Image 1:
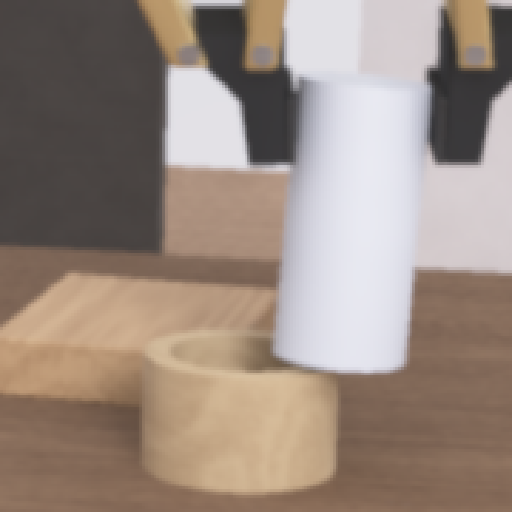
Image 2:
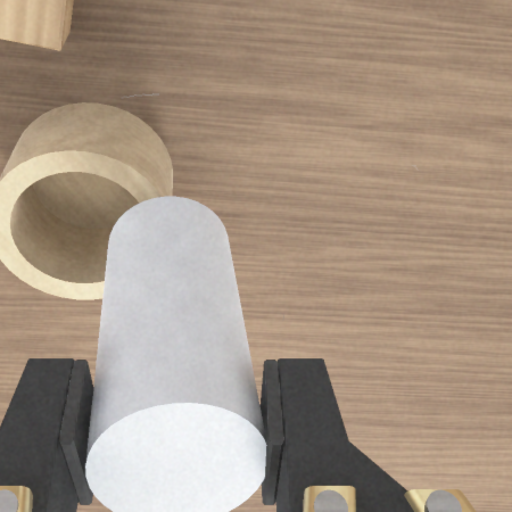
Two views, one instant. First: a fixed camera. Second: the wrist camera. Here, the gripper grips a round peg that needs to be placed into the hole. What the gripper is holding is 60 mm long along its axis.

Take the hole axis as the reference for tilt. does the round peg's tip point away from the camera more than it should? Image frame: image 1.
no
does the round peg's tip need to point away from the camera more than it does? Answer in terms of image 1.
yes
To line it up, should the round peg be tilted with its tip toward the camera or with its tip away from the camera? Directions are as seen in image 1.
Tilt it 2° with its tip away from the camera.
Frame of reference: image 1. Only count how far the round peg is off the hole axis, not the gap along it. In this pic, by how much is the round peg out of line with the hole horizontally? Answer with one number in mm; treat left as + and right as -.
-21.2 mm
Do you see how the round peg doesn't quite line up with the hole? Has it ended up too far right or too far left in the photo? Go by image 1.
It's ended up too far right.
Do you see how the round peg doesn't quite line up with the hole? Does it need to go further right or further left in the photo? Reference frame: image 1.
It needs to go further left.
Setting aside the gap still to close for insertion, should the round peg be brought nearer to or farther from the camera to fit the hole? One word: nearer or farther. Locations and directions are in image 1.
farther
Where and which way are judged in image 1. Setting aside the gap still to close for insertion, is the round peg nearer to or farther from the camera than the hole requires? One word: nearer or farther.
nearer
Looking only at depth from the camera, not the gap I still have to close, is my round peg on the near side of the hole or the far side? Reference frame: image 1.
It's on the near side.
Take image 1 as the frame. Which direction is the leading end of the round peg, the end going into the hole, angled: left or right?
left
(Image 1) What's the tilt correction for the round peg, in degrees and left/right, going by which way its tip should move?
3° right
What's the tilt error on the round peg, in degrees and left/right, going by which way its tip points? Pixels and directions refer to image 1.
3° left
